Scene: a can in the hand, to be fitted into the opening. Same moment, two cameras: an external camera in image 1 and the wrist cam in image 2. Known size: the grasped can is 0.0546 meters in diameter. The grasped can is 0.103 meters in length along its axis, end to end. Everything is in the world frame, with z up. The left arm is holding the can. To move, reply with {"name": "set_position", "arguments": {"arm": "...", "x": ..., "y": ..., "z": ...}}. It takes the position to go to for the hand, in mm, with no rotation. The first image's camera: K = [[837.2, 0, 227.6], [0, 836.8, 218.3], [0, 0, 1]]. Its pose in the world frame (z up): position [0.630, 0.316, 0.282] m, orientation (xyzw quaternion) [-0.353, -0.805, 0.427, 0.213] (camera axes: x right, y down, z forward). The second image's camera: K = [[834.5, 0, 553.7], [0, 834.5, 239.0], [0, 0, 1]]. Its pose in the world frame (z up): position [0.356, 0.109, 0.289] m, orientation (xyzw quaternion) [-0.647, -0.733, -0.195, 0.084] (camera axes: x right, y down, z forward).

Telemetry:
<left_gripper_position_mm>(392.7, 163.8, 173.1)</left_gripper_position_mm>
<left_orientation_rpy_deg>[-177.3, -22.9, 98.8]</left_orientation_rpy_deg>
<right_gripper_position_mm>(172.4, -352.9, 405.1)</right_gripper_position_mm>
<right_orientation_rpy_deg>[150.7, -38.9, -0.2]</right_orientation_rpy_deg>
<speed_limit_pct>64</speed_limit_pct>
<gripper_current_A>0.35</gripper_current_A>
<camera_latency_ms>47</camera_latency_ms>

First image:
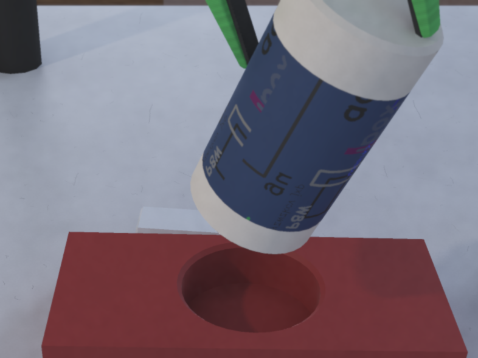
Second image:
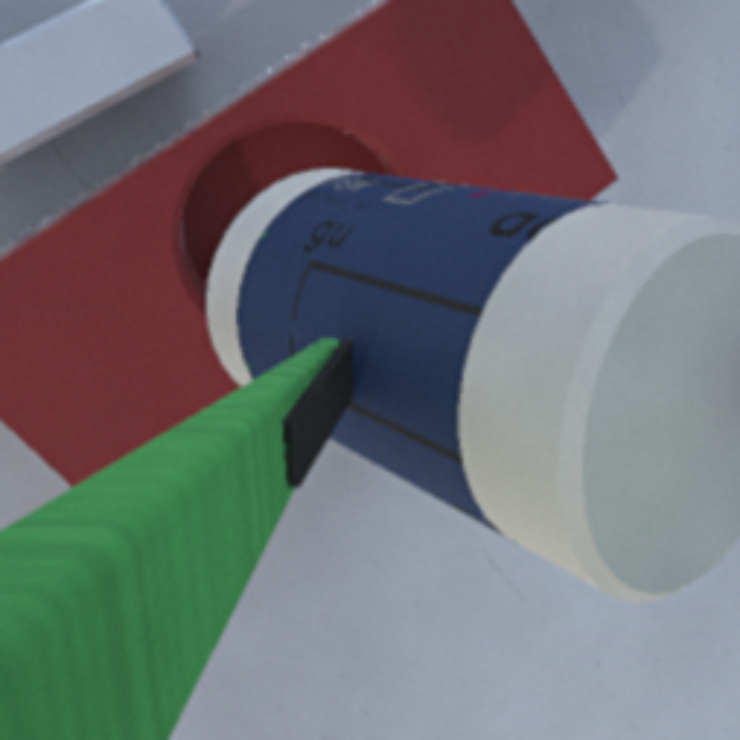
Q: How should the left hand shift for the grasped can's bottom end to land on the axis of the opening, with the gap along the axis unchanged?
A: {"name": "set_position", "arguments": {"arm": "left", "x": 388.3, "y": 163.4, "z": 173.1}}

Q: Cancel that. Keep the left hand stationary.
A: {"name": "set_position", "arguments": {"arm": "left", "x": 392.7, "y": 163.8, "z": 173.1}}
